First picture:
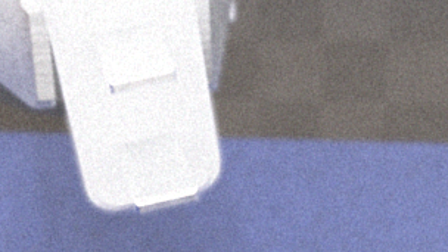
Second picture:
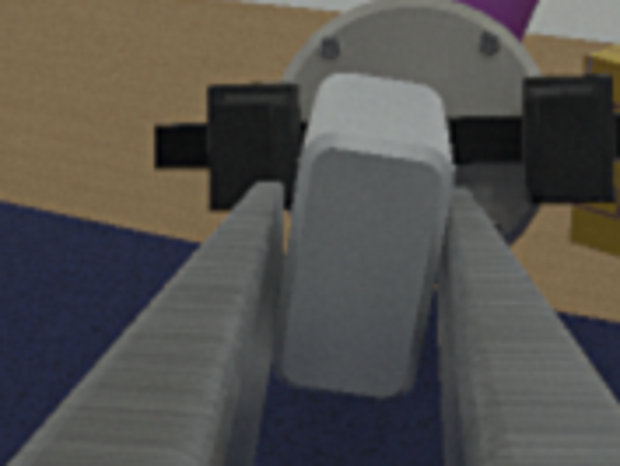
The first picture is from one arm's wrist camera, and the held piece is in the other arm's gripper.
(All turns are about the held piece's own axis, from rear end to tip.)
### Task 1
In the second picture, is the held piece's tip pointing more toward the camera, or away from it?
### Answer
away
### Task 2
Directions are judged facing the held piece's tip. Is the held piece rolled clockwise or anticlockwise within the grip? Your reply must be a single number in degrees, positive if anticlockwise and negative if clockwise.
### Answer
8
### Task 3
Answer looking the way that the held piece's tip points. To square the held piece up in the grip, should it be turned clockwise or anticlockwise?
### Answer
anticlockwise
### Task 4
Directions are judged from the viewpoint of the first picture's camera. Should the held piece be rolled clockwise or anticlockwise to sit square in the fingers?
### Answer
clockwise
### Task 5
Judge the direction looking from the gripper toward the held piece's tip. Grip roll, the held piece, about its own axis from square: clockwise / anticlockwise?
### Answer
clockwise
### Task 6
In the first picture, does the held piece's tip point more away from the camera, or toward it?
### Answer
toward
